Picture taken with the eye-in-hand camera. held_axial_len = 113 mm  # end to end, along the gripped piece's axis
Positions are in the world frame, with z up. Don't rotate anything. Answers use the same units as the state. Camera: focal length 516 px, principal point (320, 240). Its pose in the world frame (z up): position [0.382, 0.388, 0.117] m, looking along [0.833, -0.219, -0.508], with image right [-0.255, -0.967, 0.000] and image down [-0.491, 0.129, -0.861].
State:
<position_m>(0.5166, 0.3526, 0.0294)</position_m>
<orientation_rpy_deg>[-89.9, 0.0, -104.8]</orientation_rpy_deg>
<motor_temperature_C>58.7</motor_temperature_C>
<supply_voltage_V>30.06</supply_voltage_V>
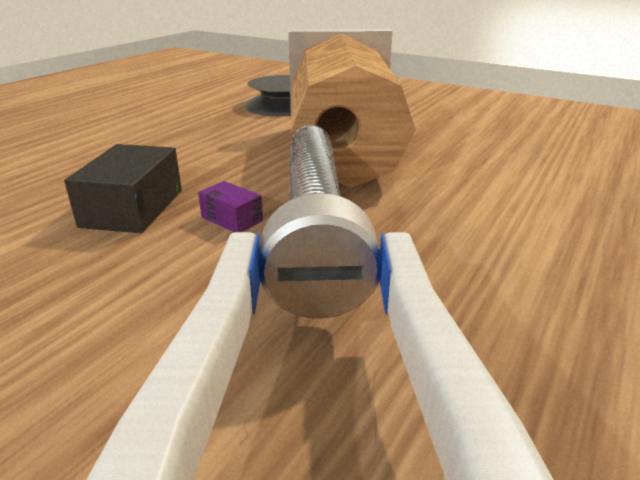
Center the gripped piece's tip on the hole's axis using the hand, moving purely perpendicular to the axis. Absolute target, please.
(0.5137, 0.3392, 0.0343)
